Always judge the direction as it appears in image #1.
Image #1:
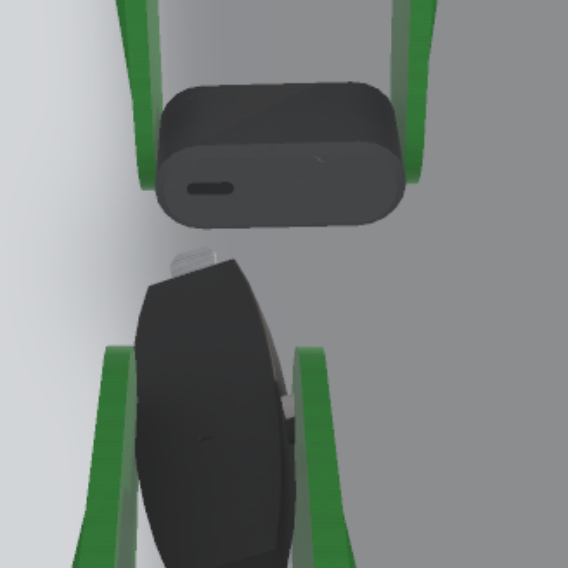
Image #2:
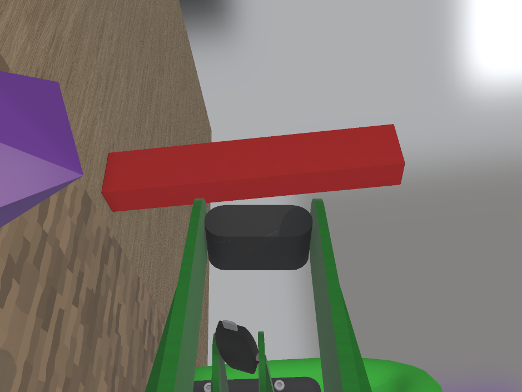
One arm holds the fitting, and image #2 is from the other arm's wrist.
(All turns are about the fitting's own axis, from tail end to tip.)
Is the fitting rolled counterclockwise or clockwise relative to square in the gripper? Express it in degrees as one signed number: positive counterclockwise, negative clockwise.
19

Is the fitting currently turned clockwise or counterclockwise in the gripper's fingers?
counterclockwise

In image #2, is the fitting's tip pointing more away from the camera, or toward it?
toward
